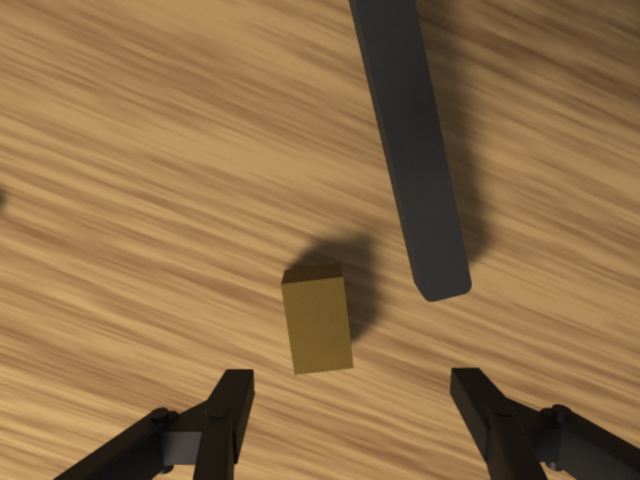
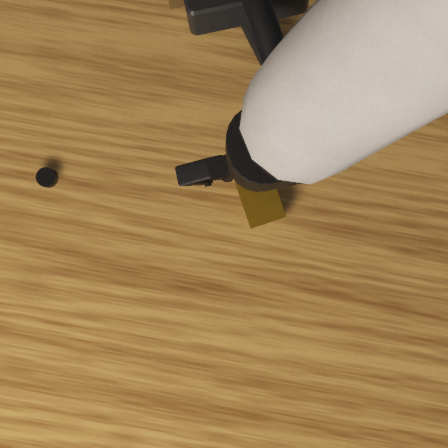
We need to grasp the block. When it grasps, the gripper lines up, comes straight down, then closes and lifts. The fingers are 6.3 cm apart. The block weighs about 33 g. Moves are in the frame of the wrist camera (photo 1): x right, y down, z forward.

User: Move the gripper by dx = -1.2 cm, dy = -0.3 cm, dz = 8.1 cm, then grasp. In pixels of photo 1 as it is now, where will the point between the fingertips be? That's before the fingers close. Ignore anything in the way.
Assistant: (316, 324)

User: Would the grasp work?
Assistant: Yes.

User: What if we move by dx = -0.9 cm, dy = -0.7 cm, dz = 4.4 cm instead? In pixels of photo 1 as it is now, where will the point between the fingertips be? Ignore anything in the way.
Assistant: (323, 332)

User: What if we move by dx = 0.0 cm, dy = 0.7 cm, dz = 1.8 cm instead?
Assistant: (348, 384)

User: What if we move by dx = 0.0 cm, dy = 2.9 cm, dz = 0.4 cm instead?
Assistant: (351, 466)

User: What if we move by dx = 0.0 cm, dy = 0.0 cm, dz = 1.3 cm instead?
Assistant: (349, 370)
